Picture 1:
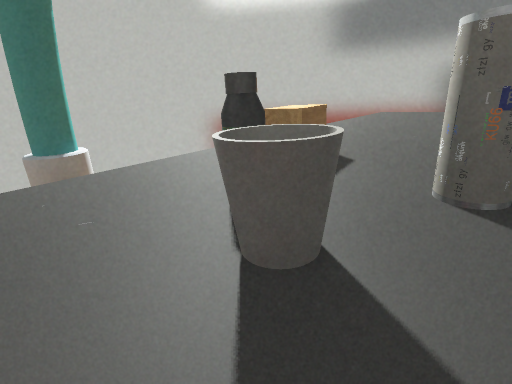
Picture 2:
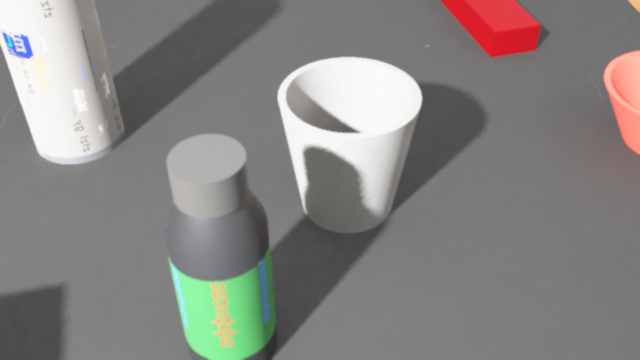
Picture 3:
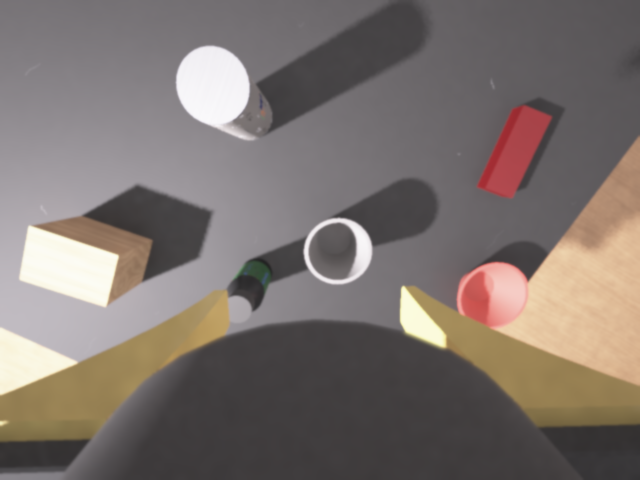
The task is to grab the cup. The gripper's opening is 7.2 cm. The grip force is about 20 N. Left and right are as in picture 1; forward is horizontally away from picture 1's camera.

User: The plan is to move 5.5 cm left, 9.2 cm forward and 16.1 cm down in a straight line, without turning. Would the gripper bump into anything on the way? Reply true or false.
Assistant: false
